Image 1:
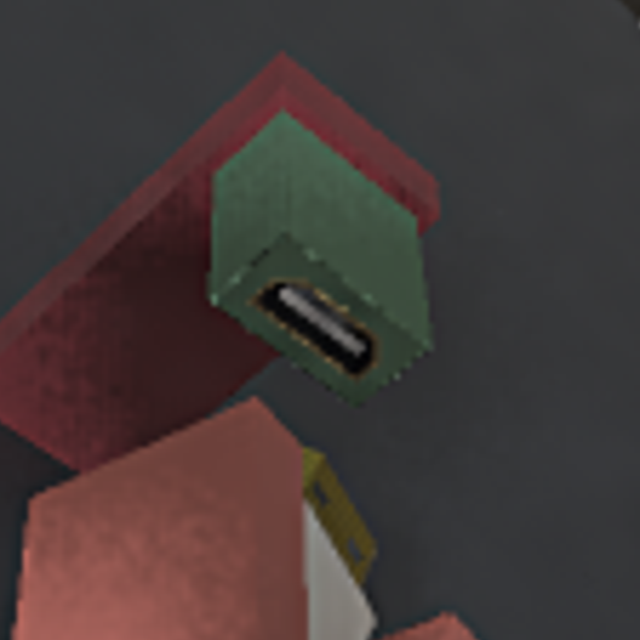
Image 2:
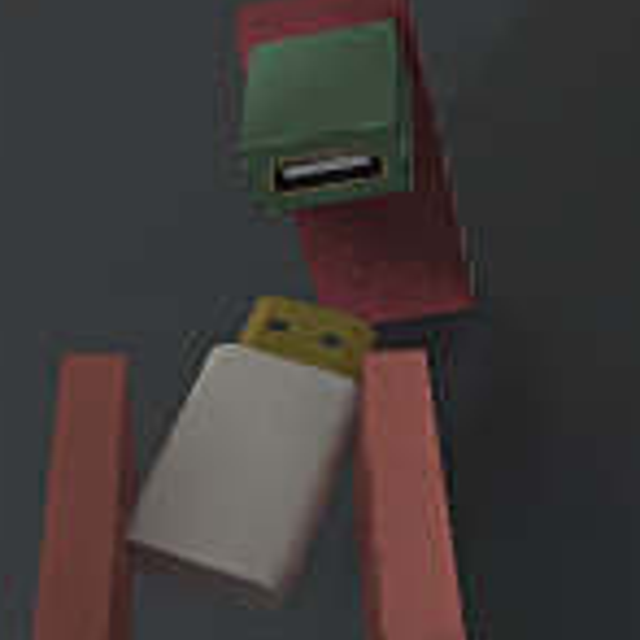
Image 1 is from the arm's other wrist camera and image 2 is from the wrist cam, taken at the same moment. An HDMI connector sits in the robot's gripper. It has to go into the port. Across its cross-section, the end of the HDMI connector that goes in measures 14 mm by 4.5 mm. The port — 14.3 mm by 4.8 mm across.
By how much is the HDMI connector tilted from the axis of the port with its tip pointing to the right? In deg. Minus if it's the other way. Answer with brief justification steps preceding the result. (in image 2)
Tip at (317, 316)
30 mm back along its center line: (216, 538)
If it were straight, that would be at (304, 525)
The difference has a component of 89.3 px to the left
At about 10.14 px/mm, that's 89.3 / 10.14 = 8.8 mm
Its back end leans asin(8.8 / 30) = 17° that way, so its tip points to the right
=> +17
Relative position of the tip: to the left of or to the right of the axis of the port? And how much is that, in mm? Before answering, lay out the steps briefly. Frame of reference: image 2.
Tip at (317, 316), port at (326, 169)
Gap along the axis ≈ 27.7 mm
Pushed straight in, it lands at (326, 170)
Its miss has a component of 0.5 px to the left
Scale that way ≈ 7.77 px/mm
Offset = 0.5 / 7.77 = 0.1 mm
=> Left, 0.1 mm
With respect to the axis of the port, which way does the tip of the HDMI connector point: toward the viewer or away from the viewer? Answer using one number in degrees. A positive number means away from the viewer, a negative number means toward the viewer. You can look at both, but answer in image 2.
-11
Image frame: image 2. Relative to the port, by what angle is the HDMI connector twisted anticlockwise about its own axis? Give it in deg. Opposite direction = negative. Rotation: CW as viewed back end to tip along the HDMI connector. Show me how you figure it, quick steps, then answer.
Across its tip, its midline runs from (259, 300) to (376, 333)
Matched to the port, that would run from (262, 310) to (375, 322)
So it's rolled about 15° clockwise
=> -15
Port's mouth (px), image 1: (322, 325)
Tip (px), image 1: (329, 506)
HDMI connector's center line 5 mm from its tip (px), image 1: (313, 535)
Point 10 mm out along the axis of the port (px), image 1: (325, 385)
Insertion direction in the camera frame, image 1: [-0.02, -0.54, 0.84]
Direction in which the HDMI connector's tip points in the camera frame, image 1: [0.29, -0.37, 0.88]
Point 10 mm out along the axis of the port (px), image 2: (323, 218)
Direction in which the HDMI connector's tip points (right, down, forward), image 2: [0.36, -0.68, 0.64]
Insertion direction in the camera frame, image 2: [0.07, -0.58, 0.81]
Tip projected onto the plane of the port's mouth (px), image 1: (321, 325)
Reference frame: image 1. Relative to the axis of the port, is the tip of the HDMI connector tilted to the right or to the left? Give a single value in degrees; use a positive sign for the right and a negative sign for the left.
+17
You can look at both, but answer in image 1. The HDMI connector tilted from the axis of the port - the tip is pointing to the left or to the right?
Right
